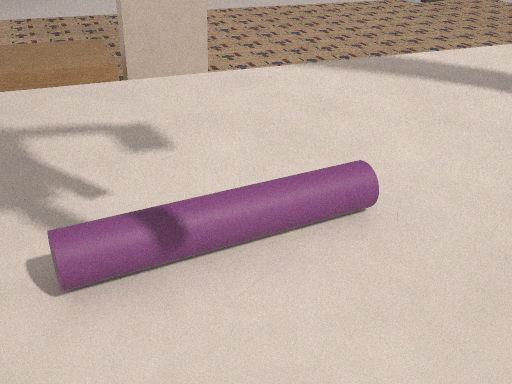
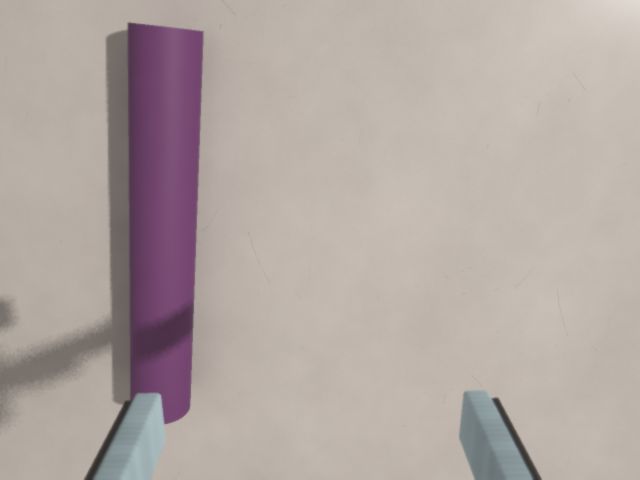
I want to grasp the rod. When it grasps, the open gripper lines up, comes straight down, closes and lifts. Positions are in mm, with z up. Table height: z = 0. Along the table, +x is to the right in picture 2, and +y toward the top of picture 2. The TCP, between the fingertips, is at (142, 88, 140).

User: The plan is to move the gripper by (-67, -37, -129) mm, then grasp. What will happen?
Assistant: It's held firmly, and lifts cleanly.

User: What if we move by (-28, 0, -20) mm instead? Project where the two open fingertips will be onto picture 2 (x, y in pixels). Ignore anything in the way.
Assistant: (74, 369) and (333, 367)

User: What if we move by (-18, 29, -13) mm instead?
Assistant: (89, 278) and (380, 277)

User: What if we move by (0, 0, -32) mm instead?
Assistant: (192, 345) and (431, 344)

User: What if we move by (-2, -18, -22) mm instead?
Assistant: (182, 421) and (426, 419)

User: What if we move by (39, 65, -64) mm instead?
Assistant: (327, 99) and (552, 99)

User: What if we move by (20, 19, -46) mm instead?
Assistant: (265, 265) and (493, 264)
